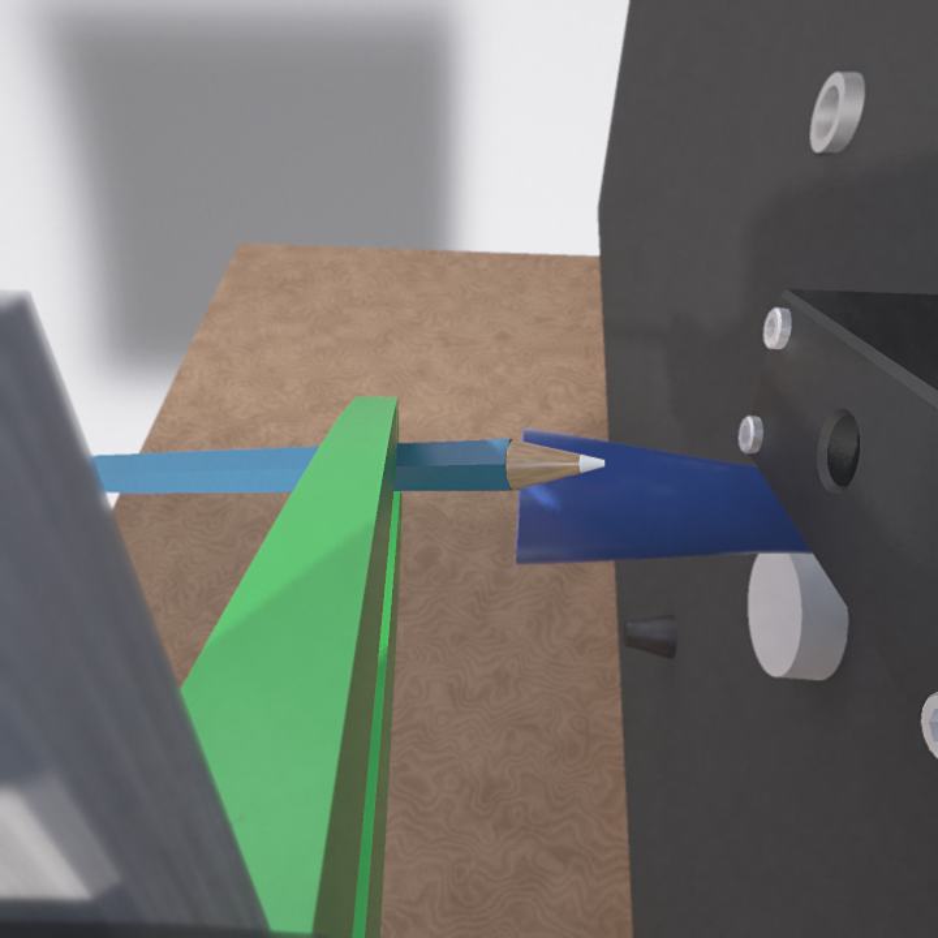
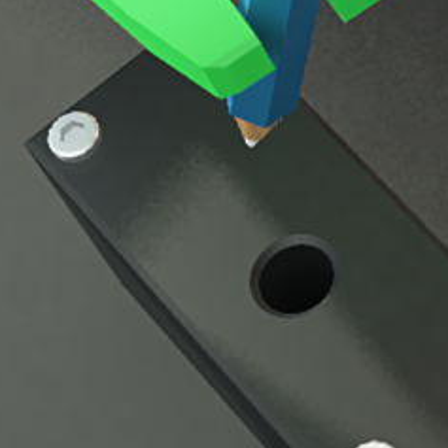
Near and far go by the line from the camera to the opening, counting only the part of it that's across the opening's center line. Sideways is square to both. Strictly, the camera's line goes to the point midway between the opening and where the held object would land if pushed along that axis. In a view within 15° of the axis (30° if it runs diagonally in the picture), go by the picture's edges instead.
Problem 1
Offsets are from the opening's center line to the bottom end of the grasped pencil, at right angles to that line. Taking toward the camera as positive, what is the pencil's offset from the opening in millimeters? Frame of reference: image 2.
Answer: -1.4 mm
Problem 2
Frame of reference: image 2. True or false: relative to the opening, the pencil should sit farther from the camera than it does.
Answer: False
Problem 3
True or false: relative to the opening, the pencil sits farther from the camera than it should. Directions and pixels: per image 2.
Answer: True
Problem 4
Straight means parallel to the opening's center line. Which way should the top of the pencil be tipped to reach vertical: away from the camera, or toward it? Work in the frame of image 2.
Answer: away
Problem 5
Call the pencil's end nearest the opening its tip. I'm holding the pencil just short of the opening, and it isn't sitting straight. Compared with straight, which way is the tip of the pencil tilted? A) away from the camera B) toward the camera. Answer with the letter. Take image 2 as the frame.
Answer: A
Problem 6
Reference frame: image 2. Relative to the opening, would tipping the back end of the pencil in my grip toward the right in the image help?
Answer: No
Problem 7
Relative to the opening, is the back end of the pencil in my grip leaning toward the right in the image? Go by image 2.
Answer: Yes
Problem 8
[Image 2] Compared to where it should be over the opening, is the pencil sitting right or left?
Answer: right
